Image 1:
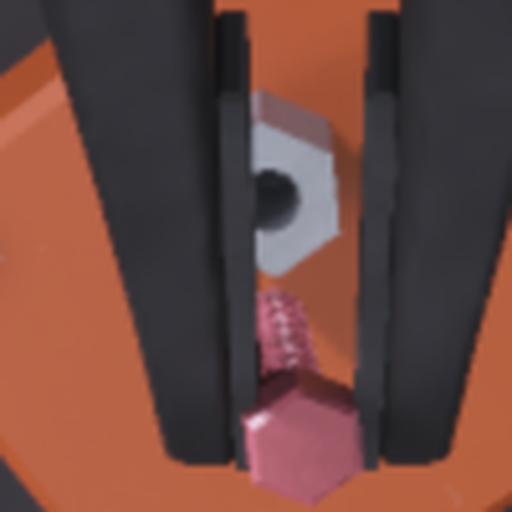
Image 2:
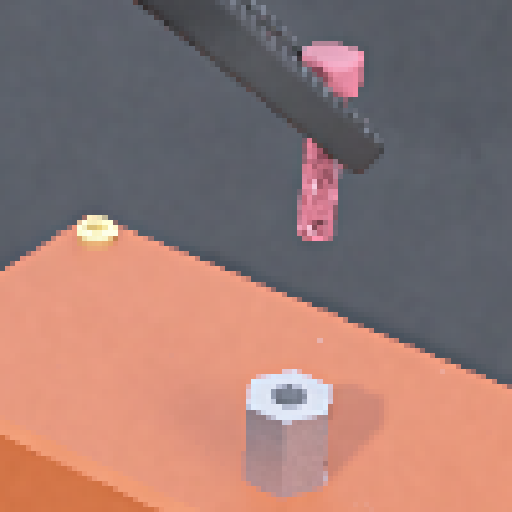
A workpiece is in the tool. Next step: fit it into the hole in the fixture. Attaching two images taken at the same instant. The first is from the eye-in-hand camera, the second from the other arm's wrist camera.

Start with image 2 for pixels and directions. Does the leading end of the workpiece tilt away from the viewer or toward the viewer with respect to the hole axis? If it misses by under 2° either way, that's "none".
toward
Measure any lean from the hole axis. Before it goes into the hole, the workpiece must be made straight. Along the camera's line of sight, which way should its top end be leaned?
Toward the camera
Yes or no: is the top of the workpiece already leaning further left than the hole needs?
no
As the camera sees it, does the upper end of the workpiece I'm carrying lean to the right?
Yes
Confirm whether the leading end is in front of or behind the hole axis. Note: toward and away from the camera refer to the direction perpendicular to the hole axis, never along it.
behind
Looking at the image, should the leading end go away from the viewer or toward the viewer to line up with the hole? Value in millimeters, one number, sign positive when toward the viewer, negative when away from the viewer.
0.7
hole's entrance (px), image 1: (269, 200)
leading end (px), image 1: (273, 319)
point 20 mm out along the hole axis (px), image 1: (272, 282)
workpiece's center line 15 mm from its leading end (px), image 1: (296, 411)
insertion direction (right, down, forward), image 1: [-0.02, -0.49, 0.87]
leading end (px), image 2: (315, 232)
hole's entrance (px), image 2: (289, 395)
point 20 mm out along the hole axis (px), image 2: (297, 242)
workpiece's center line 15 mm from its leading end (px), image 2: (327, 104)
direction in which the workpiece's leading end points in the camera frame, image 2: [-0.07, 0.89, 0.45]
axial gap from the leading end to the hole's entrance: 20.9 mm
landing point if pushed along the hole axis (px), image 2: (306, 393)
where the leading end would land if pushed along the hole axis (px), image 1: (269, 230)
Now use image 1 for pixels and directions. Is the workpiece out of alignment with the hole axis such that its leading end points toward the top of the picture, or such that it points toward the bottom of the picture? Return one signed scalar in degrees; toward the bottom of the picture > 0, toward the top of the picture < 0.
-4
